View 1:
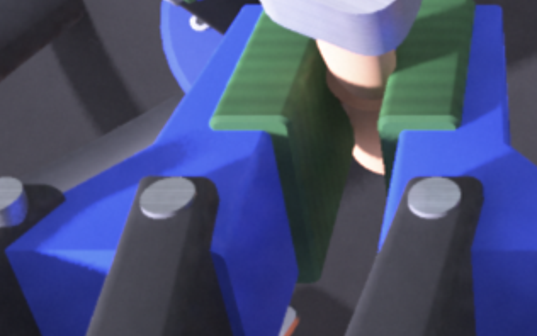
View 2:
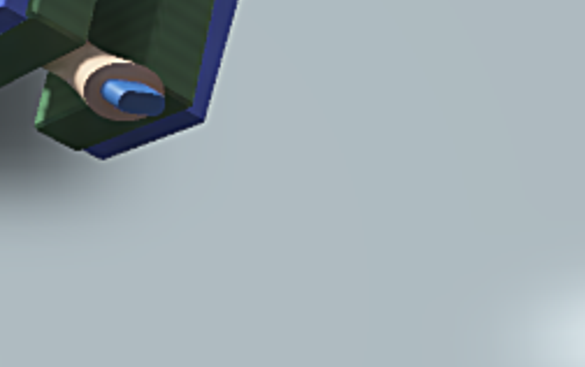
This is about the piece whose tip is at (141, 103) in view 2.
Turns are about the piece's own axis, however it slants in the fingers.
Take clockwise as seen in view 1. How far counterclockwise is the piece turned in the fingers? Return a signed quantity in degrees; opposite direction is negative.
-20
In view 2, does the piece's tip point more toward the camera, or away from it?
toward
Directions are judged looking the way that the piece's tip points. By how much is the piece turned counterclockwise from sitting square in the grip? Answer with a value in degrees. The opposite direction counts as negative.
-20
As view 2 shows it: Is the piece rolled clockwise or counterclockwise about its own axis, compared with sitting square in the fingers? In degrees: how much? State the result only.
counterclockwise, 20°
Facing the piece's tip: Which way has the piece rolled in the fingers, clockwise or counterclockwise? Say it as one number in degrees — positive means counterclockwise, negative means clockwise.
20
